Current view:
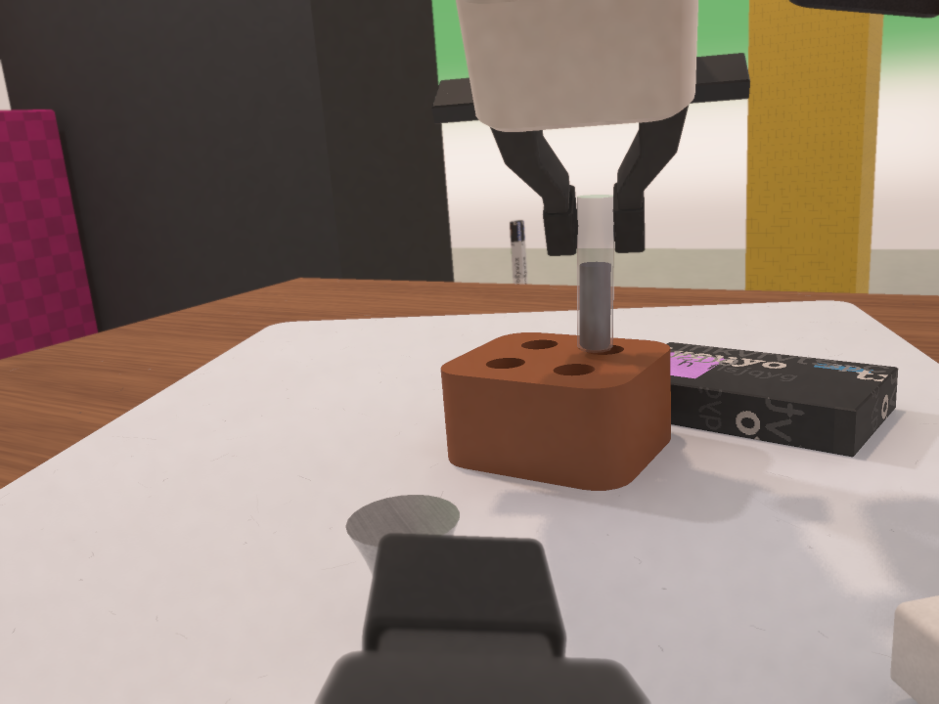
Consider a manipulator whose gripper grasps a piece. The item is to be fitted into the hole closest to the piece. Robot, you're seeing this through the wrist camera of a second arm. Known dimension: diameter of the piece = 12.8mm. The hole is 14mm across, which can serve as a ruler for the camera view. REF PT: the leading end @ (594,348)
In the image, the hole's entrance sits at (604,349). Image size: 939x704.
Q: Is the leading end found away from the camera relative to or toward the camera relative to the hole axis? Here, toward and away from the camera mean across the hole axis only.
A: toward
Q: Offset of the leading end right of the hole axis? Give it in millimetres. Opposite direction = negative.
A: -3.5
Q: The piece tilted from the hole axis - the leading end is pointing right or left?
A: left
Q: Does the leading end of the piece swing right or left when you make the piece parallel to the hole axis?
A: right
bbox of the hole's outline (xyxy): [585, 344, 624, 354]
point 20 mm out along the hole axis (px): (602,295)
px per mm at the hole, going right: 2.8
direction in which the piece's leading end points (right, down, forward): [0.04, 0.96, 0.27]
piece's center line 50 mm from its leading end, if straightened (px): (589,207)
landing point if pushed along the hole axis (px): (595,354)
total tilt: 2°
